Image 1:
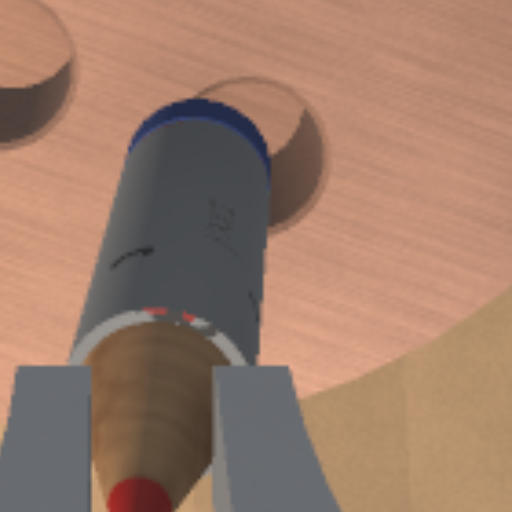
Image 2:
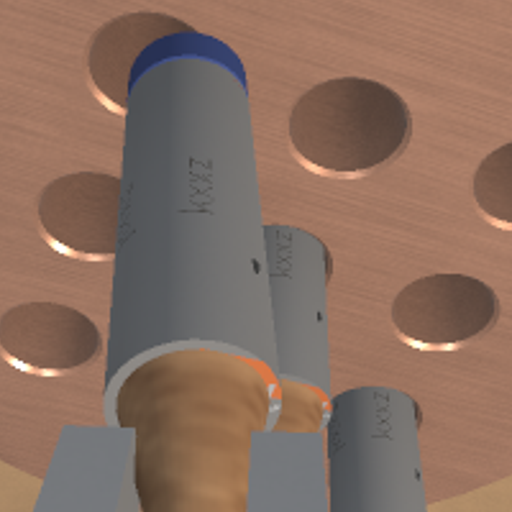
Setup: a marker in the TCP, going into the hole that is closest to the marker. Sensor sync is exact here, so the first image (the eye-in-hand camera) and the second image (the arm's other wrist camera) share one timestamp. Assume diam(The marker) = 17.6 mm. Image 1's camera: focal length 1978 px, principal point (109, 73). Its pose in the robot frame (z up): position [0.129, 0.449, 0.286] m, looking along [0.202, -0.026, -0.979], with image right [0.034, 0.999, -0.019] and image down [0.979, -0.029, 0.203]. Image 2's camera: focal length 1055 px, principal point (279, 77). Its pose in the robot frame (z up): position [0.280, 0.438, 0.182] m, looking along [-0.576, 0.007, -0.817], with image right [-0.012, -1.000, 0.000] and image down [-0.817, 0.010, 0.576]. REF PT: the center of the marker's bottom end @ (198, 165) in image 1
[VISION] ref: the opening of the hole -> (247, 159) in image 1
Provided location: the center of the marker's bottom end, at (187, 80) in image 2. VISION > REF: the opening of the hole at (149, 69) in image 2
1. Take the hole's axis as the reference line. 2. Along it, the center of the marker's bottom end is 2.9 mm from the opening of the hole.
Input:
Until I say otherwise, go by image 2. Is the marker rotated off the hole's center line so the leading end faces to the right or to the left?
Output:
Left
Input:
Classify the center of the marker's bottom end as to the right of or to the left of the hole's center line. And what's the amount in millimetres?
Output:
6 mm right
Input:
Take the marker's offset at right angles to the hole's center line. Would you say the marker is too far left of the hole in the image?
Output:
No
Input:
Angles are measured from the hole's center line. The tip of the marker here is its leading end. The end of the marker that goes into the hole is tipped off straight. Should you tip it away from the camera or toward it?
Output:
toward
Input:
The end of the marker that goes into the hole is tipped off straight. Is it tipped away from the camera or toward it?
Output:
away
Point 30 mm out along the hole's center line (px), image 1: (261, 227)
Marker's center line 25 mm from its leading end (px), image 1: (185, 241)
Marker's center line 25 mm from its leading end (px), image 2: (189, 177)
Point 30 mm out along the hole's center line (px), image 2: (126, 200)
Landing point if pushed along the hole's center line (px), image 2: (189, 69)
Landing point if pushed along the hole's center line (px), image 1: (198, 159)
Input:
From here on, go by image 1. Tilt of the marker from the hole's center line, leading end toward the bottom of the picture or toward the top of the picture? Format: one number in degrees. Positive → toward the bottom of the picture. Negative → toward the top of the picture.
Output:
-5
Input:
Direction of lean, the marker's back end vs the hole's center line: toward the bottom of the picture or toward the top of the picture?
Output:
Down
